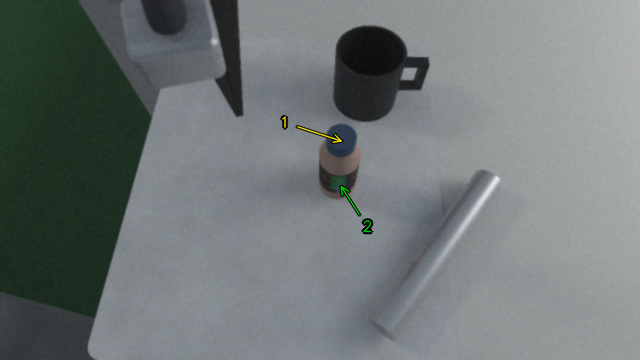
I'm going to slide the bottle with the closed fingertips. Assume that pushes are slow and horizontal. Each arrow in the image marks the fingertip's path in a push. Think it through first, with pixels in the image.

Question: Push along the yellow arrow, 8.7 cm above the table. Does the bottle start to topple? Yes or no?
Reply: Center of mass: (338, 164)
Path: (297, 126) to (341, 141)
The push is 8.7 cm up, and the edge of the base is 2.0 cm past the center of mass.
Tipping takes table friction over about 0.2, and most tables have more.
Answer: Yes
